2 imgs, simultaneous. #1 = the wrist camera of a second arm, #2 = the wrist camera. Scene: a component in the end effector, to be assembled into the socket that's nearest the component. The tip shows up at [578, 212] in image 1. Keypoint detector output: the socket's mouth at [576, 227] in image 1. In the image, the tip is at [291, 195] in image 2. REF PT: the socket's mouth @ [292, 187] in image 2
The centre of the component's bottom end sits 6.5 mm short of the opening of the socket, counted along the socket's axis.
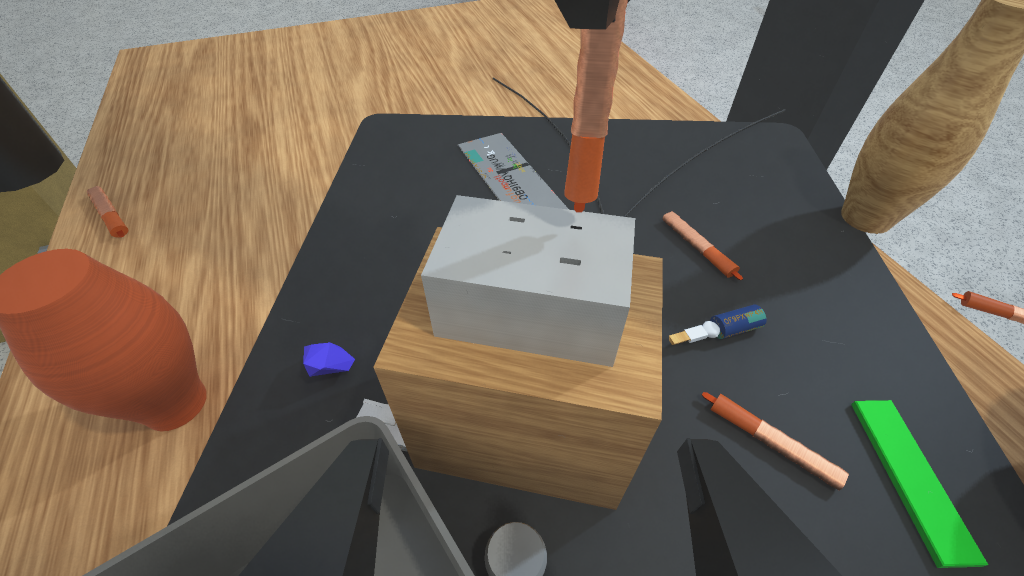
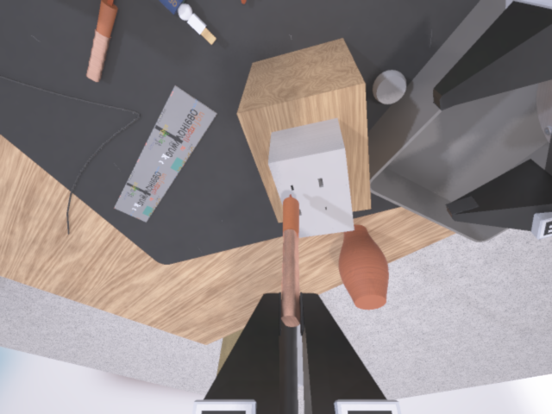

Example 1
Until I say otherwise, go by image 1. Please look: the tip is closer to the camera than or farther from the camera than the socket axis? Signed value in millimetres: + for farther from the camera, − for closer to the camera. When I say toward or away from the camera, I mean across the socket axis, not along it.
1
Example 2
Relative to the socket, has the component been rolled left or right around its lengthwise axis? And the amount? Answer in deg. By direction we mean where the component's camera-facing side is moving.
Hard to tell from this view: probably between 7 degrees left and 27 degrees right. I'd look again from closer, or from another side.
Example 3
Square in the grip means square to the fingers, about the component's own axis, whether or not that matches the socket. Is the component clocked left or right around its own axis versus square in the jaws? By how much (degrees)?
Unclear from this view: probably between 2 degrees left and 33 degrees right. A closer look or another angle would help.
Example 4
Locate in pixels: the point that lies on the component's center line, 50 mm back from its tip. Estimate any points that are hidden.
[597, 63]
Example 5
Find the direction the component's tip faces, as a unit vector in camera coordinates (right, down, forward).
[0.00, 0.66, 0.75]
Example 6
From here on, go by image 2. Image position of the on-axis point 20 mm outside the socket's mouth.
[292, 212]
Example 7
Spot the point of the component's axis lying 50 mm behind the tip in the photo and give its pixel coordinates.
[290, 271]
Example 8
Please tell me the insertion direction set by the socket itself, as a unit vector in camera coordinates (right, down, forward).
[0.04, -0.69, 0.72]
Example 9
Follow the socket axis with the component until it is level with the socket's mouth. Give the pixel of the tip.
[291, 187]
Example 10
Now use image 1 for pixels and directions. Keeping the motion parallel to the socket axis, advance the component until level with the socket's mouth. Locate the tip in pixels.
[576, 226]
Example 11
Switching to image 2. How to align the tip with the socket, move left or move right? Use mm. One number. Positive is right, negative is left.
1
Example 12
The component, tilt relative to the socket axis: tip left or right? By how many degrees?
0 degrees
